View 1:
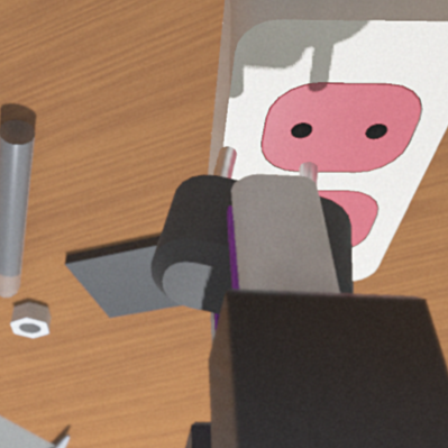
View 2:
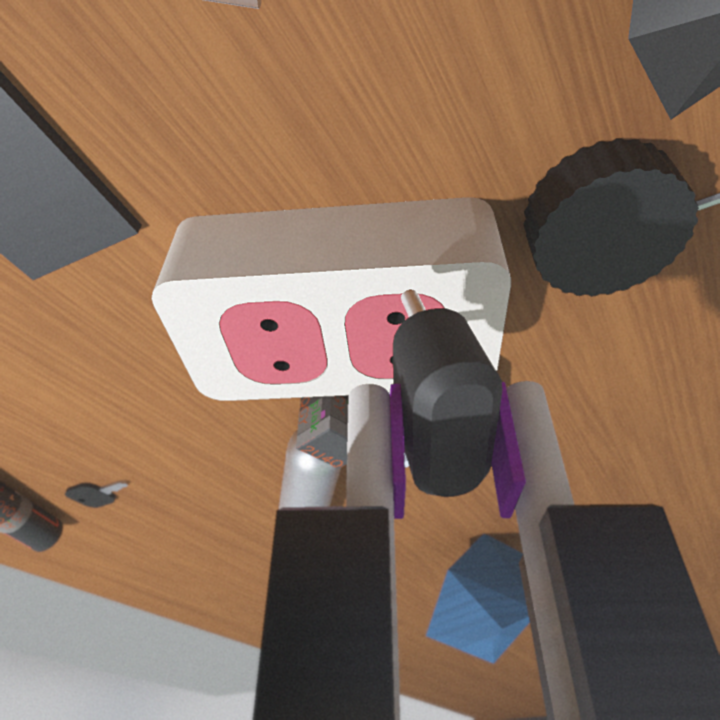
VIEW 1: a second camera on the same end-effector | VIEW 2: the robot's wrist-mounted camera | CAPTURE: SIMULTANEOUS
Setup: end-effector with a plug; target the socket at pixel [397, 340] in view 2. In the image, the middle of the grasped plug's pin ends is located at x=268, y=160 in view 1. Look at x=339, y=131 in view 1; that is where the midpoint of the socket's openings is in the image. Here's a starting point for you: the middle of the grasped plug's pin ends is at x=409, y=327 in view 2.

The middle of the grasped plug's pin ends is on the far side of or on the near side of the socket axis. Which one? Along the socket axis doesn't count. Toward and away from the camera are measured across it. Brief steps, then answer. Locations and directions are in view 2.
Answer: View 2: tip at x=409, y=327, socket at x=397, y=340
View 1: tip at x=268, y=160, socket at x=339, y=131
Let g be the gap along the axis, d the offset away from view 2's camera, and s the offset to the right in view 2
s ≈ 3.6 mm
In view 2 it looks -3.2 mm out along the axis: 0.74 g + 0.68 d - 0.01 s = -3.2
In view 1 it looks -17.0 mm across the axis (right is positive): 0.93 d + 0.38 s = -17.0
Solving: g = 13.9 mm, d = -19.8 mm
Answer: Near side
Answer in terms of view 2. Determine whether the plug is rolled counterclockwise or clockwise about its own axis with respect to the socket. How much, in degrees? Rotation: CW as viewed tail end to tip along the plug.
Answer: 3 degrees clockwise
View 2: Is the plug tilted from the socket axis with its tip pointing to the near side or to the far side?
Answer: Far side
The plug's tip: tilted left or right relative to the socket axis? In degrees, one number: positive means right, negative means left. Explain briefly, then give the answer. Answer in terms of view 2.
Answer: Tip at x=409, y=327
30 mm back along its center line: x=440, y=400
If it were straight, that would be at x=415, y=422
The difference has a component of 25.1 px right
At about 4.5 px/mm, that's 25.1 / 4.5 = 5.6 mm
Its tail end leans asin(5.6 / 30) = 11° that way, so its tip points left
Answer: -11
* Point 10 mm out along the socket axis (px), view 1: x=346, y=159
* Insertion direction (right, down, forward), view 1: [0.01, -0.76, 0.65]
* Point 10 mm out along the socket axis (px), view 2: x=398, y=364
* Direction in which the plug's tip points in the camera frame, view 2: [-0.16, -0.58, 0.80]
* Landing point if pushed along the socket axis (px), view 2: x=406, y=291
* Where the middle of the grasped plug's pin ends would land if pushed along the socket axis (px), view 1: x=262, y=120
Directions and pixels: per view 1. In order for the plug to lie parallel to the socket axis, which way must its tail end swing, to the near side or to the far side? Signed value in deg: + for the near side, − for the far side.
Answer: -14
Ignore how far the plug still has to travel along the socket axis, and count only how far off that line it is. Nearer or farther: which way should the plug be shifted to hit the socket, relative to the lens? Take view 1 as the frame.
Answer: Farther
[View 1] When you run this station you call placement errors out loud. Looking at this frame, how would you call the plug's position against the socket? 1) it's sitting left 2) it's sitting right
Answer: 1
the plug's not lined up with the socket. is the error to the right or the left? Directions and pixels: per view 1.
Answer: to the left
